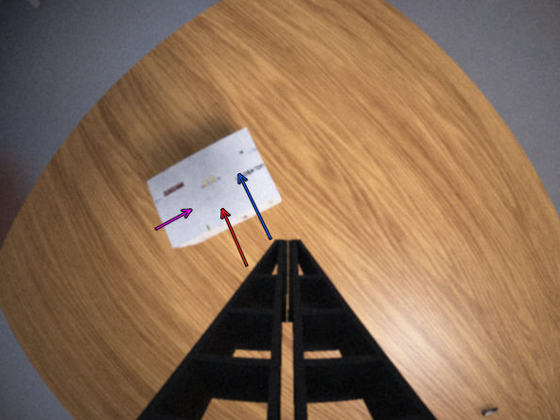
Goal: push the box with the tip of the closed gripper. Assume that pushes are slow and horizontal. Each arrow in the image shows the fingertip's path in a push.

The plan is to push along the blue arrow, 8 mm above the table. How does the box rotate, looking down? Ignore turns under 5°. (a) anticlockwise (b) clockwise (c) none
a
